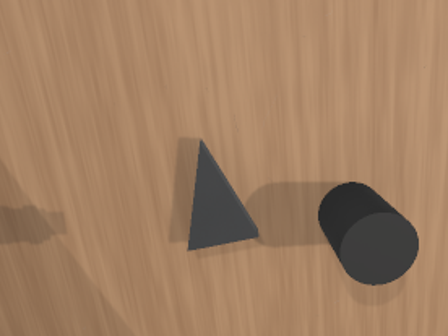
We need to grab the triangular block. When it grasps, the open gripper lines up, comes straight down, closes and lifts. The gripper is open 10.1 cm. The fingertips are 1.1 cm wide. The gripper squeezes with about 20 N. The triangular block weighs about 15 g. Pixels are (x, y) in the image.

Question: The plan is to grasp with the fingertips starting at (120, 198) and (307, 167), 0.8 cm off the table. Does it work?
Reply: Yes.
